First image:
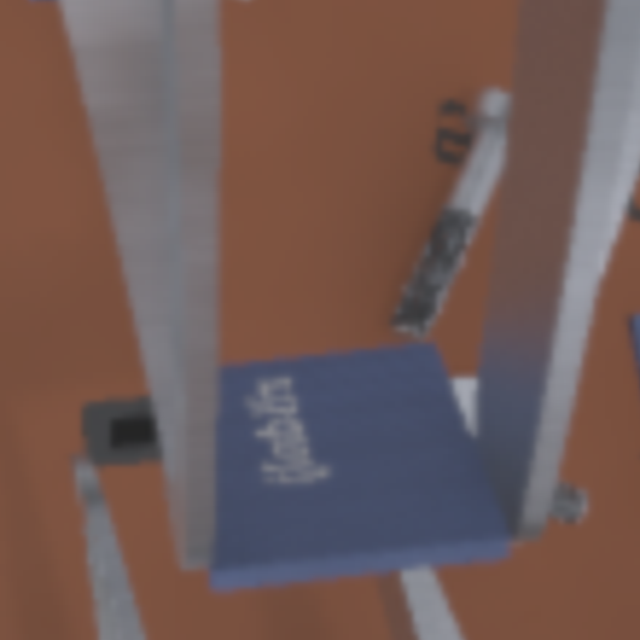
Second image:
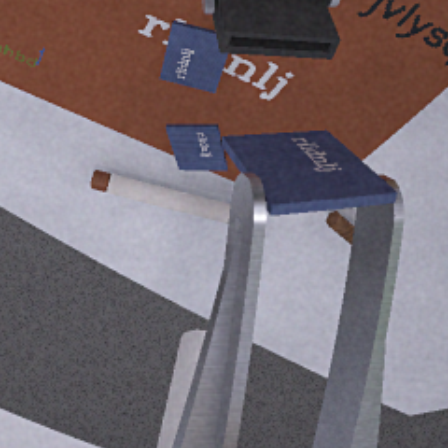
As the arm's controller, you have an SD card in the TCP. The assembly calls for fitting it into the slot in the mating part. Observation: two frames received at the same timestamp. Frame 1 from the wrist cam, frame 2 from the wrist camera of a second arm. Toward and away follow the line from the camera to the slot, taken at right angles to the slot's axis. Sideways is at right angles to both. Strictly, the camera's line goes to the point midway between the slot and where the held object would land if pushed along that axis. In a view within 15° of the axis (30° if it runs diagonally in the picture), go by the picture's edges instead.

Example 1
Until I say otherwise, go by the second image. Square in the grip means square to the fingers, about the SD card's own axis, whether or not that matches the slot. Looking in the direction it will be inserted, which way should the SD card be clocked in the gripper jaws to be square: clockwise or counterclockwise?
Clockwise
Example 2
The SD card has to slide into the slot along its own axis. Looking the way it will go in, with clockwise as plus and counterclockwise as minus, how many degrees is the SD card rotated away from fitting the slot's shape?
-3°
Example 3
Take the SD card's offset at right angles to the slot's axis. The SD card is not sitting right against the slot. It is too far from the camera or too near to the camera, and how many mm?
Too far from the camera, by 2.3 mm.
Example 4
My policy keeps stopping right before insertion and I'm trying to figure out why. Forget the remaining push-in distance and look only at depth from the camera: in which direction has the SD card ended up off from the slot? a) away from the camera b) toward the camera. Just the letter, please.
a
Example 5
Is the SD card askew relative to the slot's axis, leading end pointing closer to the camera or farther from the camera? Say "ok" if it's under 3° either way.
Farther
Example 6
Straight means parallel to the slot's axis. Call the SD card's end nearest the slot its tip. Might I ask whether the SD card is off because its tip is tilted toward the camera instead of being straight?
No
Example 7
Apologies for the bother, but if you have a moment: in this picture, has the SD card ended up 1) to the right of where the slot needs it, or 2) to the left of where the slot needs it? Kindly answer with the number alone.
2
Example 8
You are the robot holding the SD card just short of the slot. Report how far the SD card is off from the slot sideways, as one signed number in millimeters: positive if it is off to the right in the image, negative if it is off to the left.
-6.4 mm
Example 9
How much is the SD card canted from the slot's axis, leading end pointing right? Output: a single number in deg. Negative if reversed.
-15
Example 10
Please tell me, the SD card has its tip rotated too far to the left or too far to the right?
Too far to the left.
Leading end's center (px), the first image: (306, 364)
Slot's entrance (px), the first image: (230, 422)
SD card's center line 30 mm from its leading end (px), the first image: (358, 550)
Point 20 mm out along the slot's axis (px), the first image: (255, 421)
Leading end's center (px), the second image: (275, 137)
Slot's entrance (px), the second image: (281, 45)
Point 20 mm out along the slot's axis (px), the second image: (299, 111)
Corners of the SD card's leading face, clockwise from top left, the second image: (221, 135), (326, 129), (325, 138), (221, 145)
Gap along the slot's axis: 23.4 mm
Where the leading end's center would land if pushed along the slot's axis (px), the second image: (256, 59)
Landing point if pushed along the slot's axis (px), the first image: (272, 372)
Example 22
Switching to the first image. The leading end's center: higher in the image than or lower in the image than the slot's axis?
Higher
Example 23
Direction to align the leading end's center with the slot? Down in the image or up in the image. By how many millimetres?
Down, 5.3 mm
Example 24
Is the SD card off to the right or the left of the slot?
It's off to the right.
